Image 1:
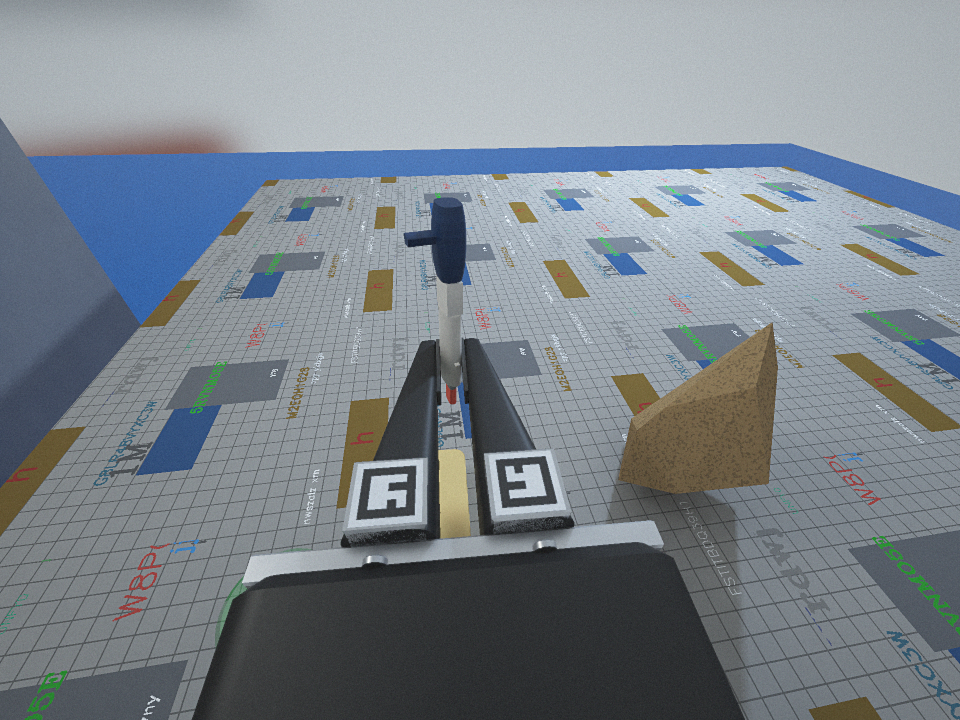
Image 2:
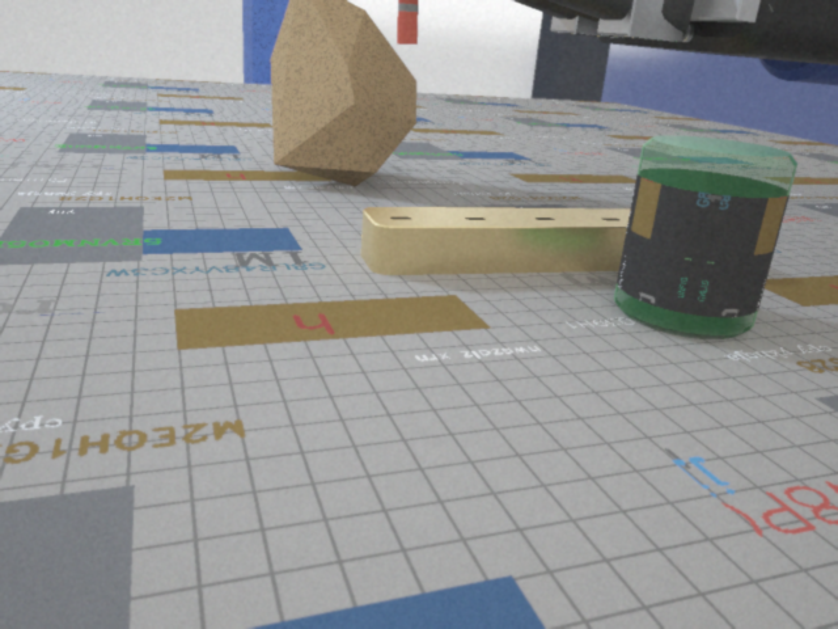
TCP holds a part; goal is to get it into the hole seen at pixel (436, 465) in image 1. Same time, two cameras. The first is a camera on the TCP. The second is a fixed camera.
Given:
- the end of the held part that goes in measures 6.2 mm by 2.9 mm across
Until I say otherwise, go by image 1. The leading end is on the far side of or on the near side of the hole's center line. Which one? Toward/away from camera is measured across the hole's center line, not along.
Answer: near side
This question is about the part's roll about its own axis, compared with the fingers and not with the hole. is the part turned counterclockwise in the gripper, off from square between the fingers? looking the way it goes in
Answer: yes
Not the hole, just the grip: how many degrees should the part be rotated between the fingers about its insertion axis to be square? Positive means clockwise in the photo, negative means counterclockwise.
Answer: 17.5°
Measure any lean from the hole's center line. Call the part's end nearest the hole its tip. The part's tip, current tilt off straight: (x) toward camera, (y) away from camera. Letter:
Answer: x
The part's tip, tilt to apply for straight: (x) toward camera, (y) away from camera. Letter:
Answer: y
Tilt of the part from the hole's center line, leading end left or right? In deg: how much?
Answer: left, 1.2°
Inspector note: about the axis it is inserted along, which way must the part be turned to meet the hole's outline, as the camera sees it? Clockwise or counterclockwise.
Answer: clockwise
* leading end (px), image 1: (451, 399)
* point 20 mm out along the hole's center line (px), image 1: (433, 440)
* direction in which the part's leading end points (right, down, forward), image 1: [-0.03, 0.78, 0.62]
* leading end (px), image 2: (407, 44)
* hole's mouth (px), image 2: (401, 218)
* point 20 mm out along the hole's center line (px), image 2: (405, 148)
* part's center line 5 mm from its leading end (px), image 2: (407, 24)
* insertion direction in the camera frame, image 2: [-0.08, 0.93, 0.37]
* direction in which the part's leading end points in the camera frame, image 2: [-0.03, 0.93, 0.36]
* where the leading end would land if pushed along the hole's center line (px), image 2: (396, 210)
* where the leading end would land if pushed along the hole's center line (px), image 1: (454, 465)
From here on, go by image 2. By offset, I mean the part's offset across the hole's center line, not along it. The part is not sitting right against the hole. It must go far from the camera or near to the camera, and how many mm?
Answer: Near to the camera, by 9 mm.
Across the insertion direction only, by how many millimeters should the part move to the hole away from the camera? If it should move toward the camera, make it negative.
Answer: -9 mm
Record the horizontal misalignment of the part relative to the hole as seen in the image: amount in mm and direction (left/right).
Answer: 2 mm left
